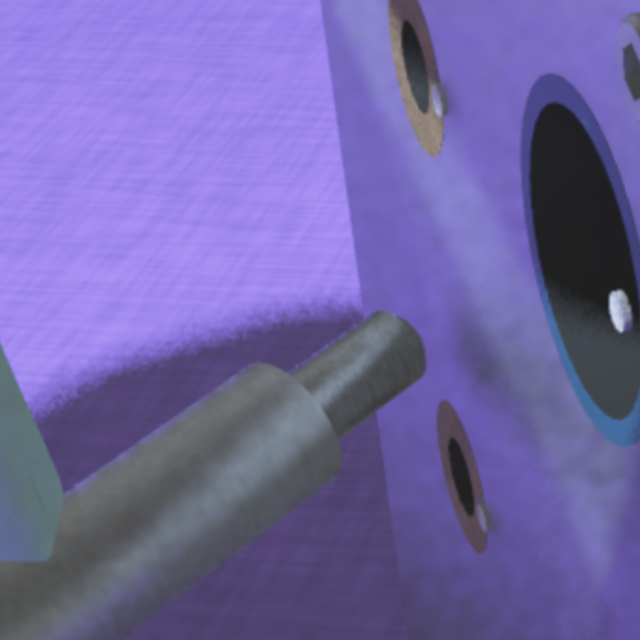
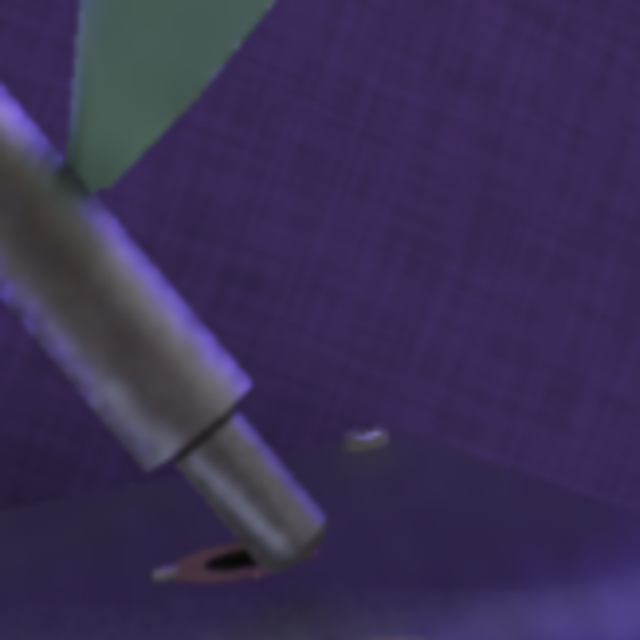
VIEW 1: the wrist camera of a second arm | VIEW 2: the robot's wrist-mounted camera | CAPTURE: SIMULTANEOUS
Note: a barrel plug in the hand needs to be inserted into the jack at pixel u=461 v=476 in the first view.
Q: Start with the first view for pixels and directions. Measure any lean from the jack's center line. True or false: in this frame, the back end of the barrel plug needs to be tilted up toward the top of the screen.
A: True

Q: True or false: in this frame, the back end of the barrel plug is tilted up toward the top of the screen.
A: False

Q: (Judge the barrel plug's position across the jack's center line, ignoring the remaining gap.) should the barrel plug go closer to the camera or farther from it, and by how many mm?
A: farther from the camera, 3.2 mm

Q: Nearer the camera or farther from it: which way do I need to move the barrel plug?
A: Farther from it.

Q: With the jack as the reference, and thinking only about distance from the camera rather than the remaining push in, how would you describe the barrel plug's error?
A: Closer to the camera than the target

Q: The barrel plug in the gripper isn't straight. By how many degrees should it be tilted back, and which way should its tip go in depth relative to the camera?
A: 22°, tip toward the camera

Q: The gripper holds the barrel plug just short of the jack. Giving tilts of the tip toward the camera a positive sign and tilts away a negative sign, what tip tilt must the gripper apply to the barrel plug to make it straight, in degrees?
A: +22°

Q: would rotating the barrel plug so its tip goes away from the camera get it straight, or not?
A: no

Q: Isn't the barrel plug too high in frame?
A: Yes

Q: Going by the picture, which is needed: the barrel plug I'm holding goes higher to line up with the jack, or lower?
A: lower
